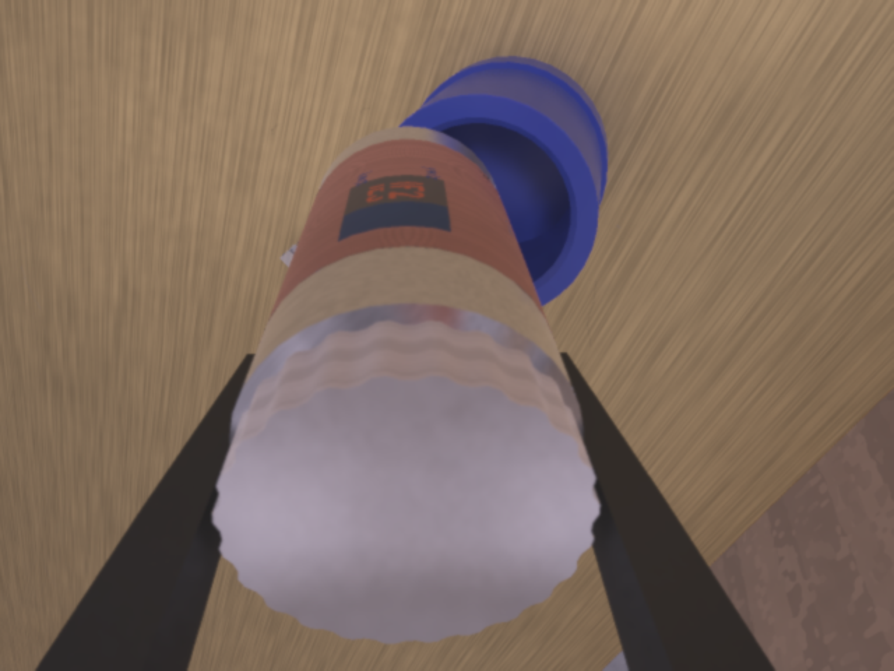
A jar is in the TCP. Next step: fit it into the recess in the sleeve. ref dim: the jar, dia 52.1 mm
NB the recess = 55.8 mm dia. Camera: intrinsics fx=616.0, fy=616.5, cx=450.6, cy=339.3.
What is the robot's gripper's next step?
Tilt the jar's tail end 16 degrees left, pivoting on its leading end. Shift the jar 17 mm right and 5 mm down in the image. Then guide it straight in.
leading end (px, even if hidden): (409, 219)
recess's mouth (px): (478, 218)
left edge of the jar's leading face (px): (324, 221)
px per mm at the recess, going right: 3.2
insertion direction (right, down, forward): [0.22, -0.52, 0.83]
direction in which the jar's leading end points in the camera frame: [-0.06, -0.53, 0.85]
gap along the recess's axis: 19 mm
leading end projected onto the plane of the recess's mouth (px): (426, 198)
